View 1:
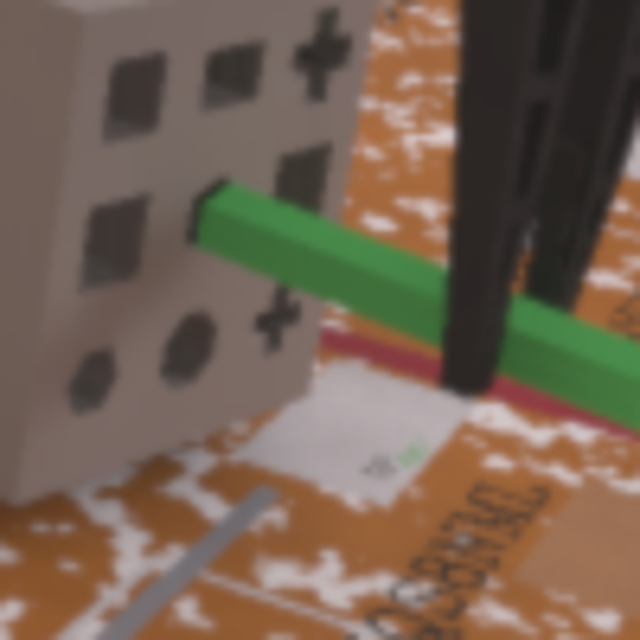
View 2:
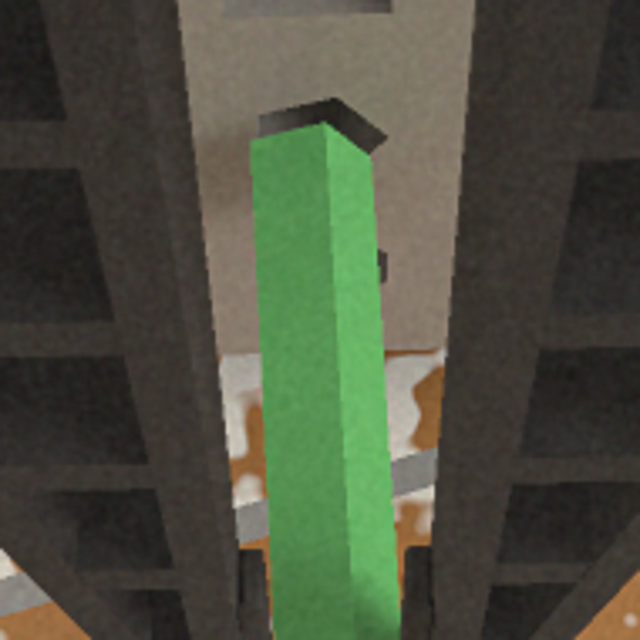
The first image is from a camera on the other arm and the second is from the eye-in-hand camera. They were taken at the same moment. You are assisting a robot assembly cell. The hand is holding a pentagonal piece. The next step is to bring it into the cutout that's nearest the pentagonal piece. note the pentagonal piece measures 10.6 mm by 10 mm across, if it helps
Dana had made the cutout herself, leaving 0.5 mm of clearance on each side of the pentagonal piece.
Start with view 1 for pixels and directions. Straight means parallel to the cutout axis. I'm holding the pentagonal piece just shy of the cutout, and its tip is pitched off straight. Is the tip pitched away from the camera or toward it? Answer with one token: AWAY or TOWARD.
TOWARD

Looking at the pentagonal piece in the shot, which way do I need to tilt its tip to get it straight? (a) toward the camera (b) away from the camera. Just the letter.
b

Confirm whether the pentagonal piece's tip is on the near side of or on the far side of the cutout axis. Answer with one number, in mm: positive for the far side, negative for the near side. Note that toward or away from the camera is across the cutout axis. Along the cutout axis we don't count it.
-1

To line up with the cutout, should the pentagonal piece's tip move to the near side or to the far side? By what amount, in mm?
1 mm to the far side

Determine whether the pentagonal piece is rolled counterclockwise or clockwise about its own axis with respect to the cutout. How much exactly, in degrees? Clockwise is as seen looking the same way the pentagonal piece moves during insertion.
1° clockwise
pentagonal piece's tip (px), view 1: [219, 219]
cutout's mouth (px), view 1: [211, 215]
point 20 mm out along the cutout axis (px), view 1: [321, 263]
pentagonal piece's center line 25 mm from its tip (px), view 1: [363, 278]
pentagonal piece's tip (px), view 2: [305, 160]
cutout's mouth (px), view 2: [316, 139]
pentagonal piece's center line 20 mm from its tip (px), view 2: [317, 377]
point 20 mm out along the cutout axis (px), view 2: [319, 355]
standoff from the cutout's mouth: 2 mm
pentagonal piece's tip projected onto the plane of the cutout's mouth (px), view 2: [304, 137]
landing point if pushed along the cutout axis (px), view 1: [207, 214]

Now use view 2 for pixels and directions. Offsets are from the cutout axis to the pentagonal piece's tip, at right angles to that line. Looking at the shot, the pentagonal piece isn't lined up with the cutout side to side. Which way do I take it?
Right

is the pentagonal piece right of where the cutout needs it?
no
